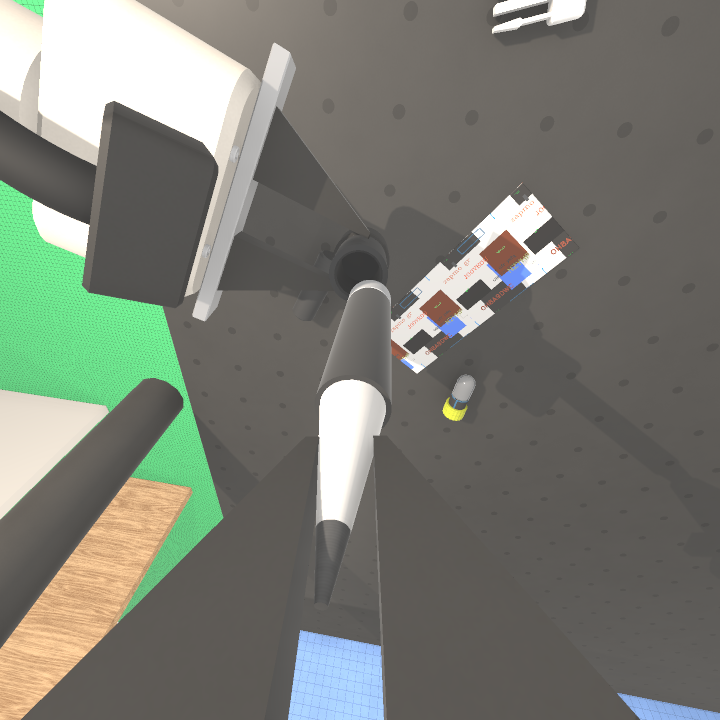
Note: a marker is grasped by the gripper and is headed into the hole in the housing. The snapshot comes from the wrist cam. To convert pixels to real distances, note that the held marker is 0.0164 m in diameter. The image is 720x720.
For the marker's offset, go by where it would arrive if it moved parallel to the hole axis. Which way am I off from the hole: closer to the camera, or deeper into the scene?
Deeper into the scene.
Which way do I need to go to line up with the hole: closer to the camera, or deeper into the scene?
Closer to the camera.
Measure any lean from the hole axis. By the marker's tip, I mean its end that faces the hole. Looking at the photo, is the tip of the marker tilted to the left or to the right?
To the right.
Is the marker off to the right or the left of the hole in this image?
The right
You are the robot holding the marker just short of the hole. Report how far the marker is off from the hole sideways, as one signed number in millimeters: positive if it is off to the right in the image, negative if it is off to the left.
+5.5 mm
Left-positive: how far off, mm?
-5.5 mm
